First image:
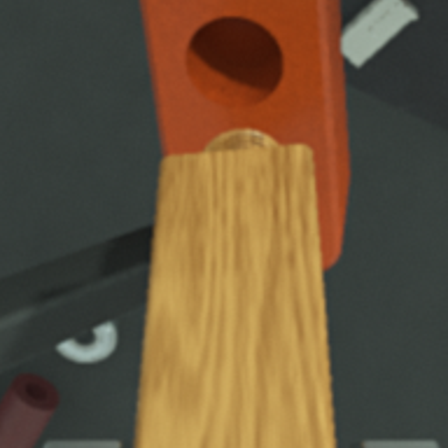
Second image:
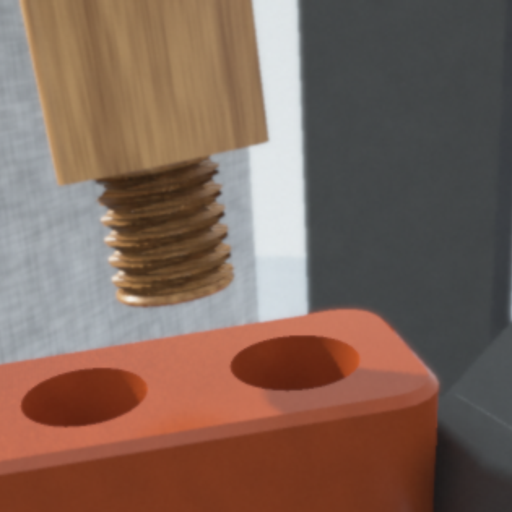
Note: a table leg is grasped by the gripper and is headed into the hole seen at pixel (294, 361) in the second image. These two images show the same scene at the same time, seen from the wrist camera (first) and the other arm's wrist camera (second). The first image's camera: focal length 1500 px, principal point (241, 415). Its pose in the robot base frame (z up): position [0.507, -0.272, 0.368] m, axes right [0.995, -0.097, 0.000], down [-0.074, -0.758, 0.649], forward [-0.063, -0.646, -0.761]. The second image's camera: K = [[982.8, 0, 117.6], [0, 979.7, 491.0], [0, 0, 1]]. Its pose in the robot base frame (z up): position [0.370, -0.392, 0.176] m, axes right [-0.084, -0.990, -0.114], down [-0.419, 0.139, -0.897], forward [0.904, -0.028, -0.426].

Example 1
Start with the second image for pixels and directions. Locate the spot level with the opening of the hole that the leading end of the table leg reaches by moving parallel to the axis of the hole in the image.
(184, 374)
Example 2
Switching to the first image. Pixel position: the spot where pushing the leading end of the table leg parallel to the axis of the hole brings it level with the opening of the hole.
(250, 134)
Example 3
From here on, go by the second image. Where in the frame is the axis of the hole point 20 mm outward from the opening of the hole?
(288, 214)
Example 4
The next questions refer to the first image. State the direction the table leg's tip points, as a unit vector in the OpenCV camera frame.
[0.00, -0.59, 0.81]
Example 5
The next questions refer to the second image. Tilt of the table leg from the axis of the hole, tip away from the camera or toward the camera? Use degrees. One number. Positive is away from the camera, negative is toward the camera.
-6
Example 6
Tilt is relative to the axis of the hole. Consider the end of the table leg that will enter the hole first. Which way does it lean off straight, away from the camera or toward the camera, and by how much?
Toward the camera, 6°
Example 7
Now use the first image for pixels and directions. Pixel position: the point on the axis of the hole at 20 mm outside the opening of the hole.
(237, 266)
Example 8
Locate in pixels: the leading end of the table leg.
(242, 169)
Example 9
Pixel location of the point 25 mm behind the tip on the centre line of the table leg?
(242, 242)
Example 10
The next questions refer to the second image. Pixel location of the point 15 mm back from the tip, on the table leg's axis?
(155, 170)
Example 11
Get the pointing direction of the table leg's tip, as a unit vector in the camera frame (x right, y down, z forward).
[0.19, 0.89, 0.42]
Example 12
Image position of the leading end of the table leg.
(175, 289)
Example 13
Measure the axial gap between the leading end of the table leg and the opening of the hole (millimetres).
12.1
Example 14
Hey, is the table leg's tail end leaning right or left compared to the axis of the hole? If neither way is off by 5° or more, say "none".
none
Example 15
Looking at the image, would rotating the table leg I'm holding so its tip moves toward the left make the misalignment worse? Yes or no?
No
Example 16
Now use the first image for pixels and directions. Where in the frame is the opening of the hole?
(249, 206)
